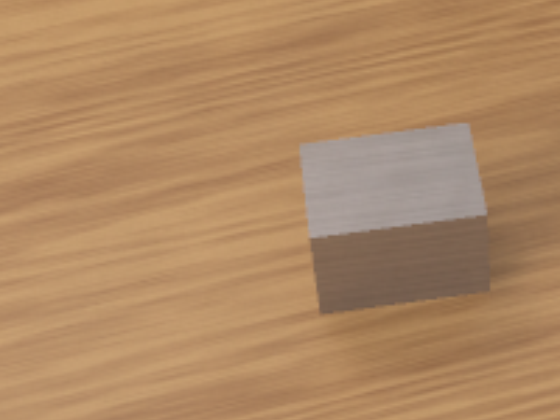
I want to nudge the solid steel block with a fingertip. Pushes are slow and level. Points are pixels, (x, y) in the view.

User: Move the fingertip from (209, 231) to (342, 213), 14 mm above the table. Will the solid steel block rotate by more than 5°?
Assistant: No

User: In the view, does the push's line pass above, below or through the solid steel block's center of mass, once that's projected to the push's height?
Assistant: Through it

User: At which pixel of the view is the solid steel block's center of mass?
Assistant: (394, 218)

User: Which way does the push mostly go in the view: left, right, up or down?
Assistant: right
